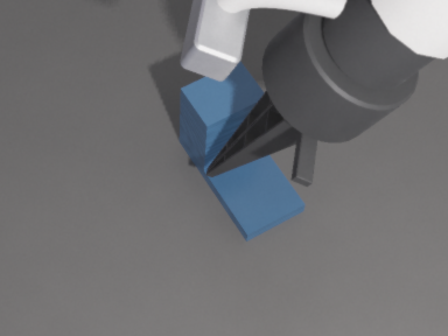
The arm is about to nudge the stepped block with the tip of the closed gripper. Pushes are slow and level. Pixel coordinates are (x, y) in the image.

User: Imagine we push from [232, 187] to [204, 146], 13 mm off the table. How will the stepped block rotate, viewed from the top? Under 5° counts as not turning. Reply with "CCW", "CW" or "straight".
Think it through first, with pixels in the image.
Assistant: In the image, it goes mostly up.
The center of mass is at [227, 134]. Projected to the push's height, it's at [226, 145].
The push's line passes left of the center of mass.
Pushing up, left of the center of mass, turns it clockwise.
Answer: CW
